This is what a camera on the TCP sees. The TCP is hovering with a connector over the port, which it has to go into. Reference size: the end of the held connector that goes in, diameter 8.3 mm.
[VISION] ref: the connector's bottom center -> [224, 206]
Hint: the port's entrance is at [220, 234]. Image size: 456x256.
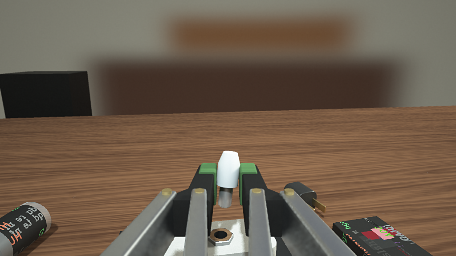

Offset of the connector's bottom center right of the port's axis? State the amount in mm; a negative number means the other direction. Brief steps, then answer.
Bottom at [224, 206], port at [220, 234]
Gap along the axis ≈ 21.1 mm
Pushed straight in, it lands at [224, 236]
Its miss has a component of 3.8 px right
Scale that way ≈ 1.56 px/mm
Offset = 3.8 / 1.56 = 2.4 mm
Answer: 2.4

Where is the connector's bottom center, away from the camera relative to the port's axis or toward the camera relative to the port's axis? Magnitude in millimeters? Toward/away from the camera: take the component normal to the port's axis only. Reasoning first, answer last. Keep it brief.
Bottom at [224, 206], port at [220, 234]
Gap along the axis ≈ 21.1 mm
Pushed straight in, it lands at [224, 236]
Its miss has a component of 1.7 px toward the camera
Scale that way ≈ 0.93 px/mm
Offset = 1.7 / 0.93 = 1.8 mm
Answer: toward, 1.8 mm

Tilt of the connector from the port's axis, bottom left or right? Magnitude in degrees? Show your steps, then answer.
Bottom at [224, 206]
30 mm back along its center line: [229, 159]
If it were straight, that would be at [224, 160]
The difference has a component of 5.6 px right
At about 1.66 px/mm, that's 5.6 / 1.66 = 3.4 mm
Its top leans asin(3.4 / 30) = 7° that way, so its bottom points left
Answer: left, 7°

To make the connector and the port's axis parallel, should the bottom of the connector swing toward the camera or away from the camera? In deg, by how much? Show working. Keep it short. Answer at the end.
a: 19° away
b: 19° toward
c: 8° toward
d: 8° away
If it were straight, the connector would be seen about 61° from end-on
It's seen about 69° from end-on
Its top leans 69 - 61 = 8° away from the camera, so its bottom points toward the camera
Answer: d
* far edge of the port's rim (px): [220, 230]
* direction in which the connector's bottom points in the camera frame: [-0.11, 0.99, 0.10]
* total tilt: 10°
